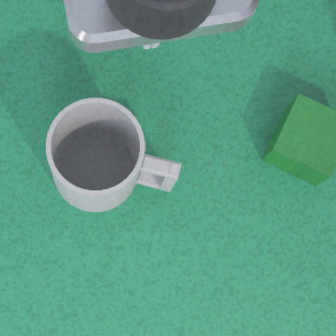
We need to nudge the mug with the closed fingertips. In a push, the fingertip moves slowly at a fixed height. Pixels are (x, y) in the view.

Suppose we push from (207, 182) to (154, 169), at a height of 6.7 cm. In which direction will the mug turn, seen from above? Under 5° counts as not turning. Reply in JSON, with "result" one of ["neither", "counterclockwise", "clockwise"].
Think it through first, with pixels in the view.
In the view, it goes mostly left.
The center of mass is at (103, 162). Projected to the push's height, it's at (103, 157).
The push's line passes through the center of mass.
Pushing left, through the center of mass, slides it with almost no turn.
Answer: {"result": "neither"}
